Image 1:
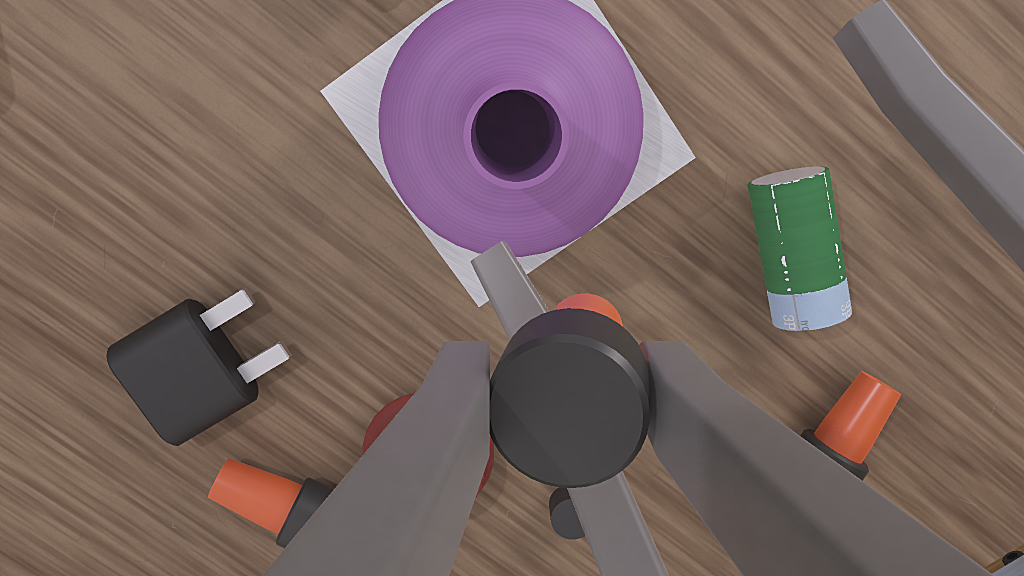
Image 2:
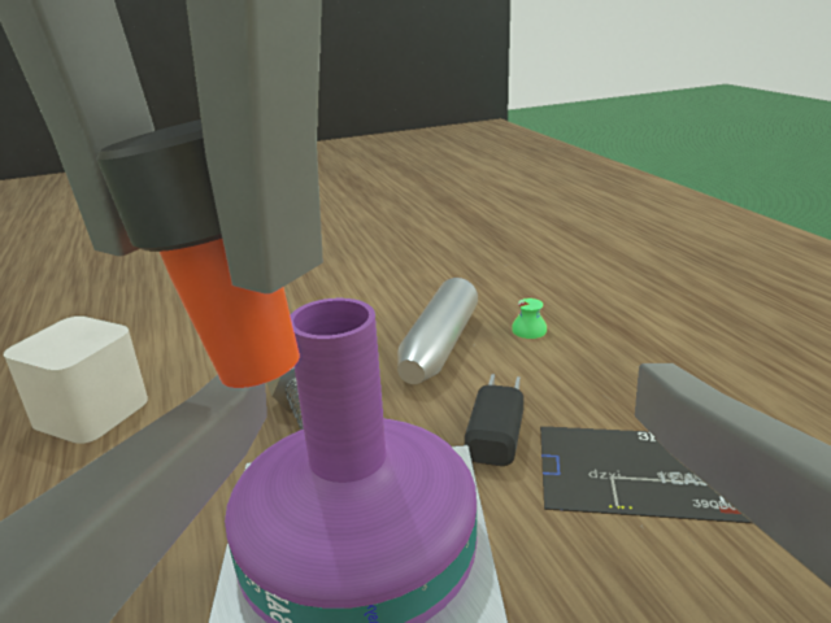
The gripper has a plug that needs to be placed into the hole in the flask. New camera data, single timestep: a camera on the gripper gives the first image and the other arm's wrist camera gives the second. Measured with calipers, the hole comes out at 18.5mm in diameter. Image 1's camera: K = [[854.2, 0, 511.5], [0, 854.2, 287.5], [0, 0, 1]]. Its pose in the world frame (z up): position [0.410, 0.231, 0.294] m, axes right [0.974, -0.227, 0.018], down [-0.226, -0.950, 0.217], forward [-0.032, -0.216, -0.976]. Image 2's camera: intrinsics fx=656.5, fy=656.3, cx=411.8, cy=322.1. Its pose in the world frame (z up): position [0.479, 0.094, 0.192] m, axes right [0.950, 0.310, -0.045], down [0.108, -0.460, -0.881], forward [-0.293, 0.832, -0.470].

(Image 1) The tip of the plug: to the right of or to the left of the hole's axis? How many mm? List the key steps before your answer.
Leading end at (585, 329), hole at (516, 136)
Gap along the axis ≈ 10.6 mm
Pushed straight in, it lands at (580, 316)
Its miss has a component of 65.5 px to the right
Scale that way ≈ 4.82 px/mm
Offset = 65.5 / 4.82 = 13.6 mm
Answer: right, 13.6 mm

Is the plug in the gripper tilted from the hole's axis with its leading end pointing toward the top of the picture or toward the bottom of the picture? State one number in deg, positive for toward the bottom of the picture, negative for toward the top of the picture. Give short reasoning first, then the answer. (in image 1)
Leading end at (585, 329)
30 mm back along its center line: (572, 383)
If it were straight, that would be at (603, 377)
The difference has a component of 7.0 px toward the bottom of the picture
At about 5.73 px/mm, that's 7.0 / 5.73 = 1.2 mm
Its tail end leans asin(1.2 / 30) = 2° that way, so its leading end points toward the top of the picture
Answer: -2

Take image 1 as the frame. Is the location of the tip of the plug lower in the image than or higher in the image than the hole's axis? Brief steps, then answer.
Leading end at (585, 329), hole at (516, 136)
Gap along the axis ≈ 10.6 mm
Pushed straight in, it lands at (580, 316)
Its miss has a component of 180.1 px toward the bottom of the picture
Scale that way ≈ 4.78 px/mm
Offset = 180.1 / 4.78 = 37.7 mm
Answer: lower

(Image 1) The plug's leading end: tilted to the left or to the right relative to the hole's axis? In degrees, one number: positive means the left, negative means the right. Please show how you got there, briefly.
Leading end at (585, 329)
30 mm back along its center line: (572, 383)
If it were straight, that would be at (603, 377)
The difference has a component of 30.6 px to the left
At about 6.0 px/mm, that's 30.6 / 6.0 = 5.1 mm
Its tail end leans asin(5.1 / 30) = 10° that way, so its leading end points to the right
Answer: -10

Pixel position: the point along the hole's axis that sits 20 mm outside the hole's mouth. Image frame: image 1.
(519, 140)

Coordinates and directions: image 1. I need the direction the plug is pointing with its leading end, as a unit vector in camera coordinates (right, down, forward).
[0.15, -0.25, 0.96]

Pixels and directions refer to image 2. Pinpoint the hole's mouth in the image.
(331, 317)

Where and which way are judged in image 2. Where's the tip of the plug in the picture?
(260, 366)

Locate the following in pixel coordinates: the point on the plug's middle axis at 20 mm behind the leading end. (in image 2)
(224, 266)

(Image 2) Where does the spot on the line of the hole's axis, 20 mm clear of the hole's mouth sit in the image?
(322, 240)

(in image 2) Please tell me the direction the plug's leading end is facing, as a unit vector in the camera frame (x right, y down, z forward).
[0.21, 0.89, 0.41]

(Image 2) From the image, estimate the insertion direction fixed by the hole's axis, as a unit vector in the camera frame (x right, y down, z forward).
[0.04, 0.88, 0.47]

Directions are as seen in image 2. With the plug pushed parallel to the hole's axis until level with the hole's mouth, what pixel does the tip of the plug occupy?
(268, 413)
